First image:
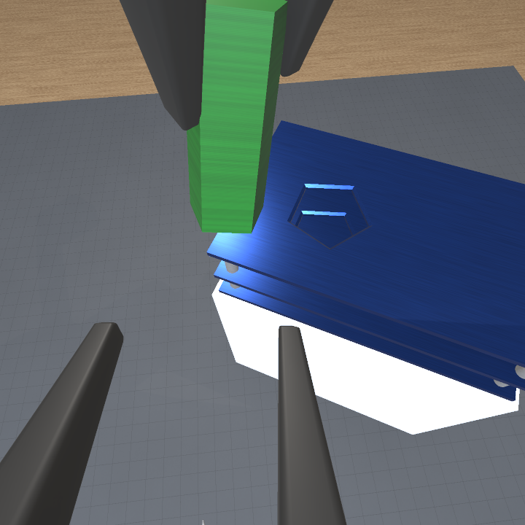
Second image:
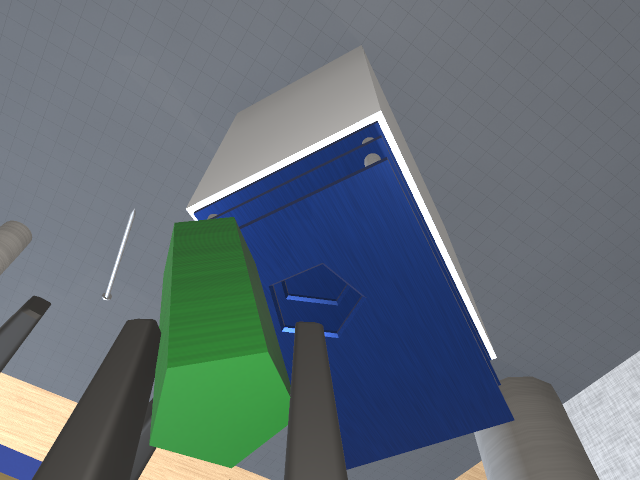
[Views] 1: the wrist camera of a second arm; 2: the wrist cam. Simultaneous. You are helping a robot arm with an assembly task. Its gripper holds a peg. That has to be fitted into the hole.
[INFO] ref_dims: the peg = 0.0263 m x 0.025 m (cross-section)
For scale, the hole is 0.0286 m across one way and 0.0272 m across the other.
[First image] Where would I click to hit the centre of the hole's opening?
(329, 212)

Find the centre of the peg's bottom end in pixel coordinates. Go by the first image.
(227, 212)

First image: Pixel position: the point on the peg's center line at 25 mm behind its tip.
(229, 146)

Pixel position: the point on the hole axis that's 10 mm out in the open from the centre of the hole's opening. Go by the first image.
(333, 194)

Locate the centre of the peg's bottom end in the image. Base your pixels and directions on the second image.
(208, 255)

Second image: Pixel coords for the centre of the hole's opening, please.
(315, 304)

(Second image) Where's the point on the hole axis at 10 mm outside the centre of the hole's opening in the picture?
(314, 325)

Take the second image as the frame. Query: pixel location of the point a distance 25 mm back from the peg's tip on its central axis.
(213, 300)

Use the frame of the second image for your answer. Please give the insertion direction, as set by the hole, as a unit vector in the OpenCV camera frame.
[0.02, -0.53, 0.85]

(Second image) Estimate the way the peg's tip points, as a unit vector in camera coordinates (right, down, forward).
[-0.25, -0.40, 0.88]

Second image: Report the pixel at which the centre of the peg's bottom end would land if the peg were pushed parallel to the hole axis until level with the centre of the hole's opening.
(212, 246)

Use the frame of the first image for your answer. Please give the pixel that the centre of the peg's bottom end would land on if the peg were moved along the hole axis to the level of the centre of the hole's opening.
(228, 220)

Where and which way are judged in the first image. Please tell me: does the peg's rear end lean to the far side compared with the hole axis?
yes

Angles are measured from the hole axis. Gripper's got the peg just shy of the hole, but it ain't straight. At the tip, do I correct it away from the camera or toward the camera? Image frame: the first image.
Away

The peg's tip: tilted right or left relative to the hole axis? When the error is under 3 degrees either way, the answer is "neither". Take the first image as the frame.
left

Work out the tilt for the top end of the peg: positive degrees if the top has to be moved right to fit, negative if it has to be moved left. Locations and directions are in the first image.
-6.7°

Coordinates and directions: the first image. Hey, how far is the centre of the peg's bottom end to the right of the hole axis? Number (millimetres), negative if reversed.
-37

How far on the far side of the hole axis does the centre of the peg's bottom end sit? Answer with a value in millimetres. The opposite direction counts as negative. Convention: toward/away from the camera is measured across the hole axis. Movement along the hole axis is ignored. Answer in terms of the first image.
-4

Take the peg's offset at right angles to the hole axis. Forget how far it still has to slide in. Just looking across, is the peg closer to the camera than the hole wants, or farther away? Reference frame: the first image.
closer

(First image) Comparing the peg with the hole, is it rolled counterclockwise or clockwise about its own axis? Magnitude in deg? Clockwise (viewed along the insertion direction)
28.5 degrees clockwise

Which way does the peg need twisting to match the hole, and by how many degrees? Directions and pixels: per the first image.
Counterclockwise, 28.5°
